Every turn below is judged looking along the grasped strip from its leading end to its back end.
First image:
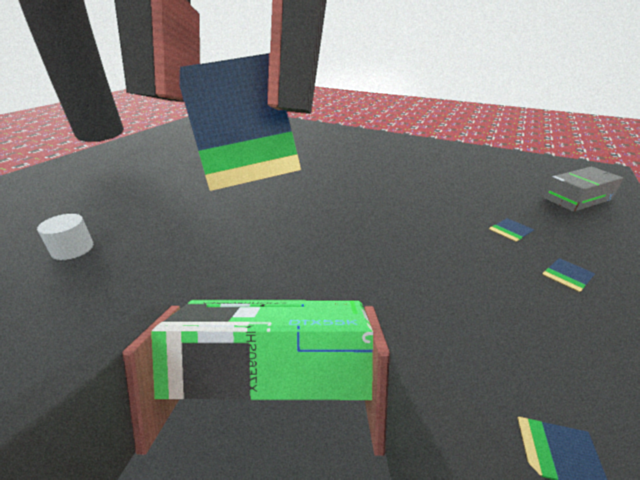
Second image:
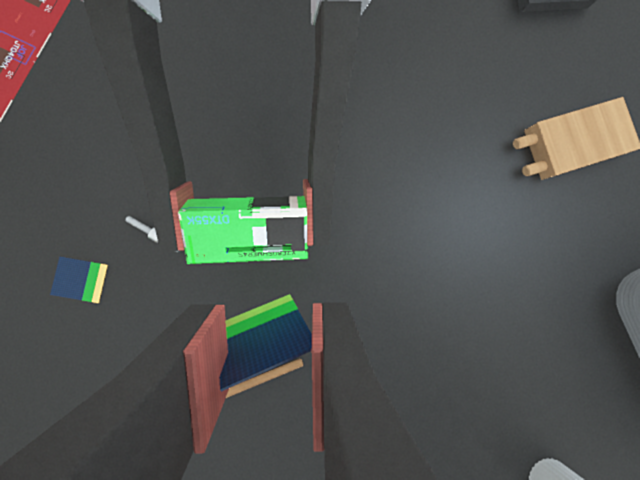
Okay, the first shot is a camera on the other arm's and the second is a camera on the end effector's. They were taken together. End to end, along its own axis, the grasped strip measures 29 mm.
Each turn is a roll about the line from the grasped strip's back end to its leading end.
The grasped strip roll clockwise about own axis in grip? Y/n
Yes
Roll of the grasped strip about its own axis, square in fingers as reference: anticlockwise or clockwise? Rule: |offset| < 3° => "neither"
Clockwise
